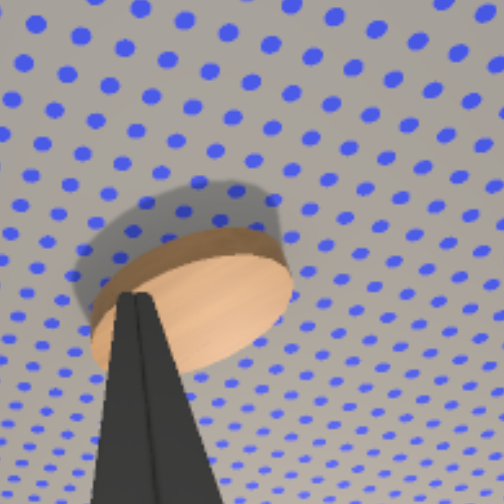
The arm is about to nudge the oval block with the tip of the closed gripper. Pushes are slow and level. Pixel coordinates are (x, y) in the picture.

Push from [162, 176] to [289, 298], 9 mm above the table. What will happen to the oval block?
It slides, and turns clockwise by about 35° (seen from above).
